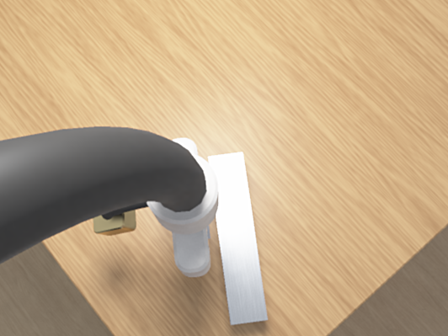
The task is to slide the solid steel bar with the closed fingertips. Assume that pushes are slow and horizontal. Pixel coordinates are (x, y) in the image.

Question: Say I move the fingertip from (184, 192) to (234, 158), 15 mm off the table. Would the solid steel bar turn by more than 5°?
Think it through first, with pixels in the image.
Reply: In the image, it goes mostly right.
The center of mass is at (236, 236).
The push's line passes above the center of mass.
Pushing right, above the center of mass, turns it clockwise.
Answer: Yes.
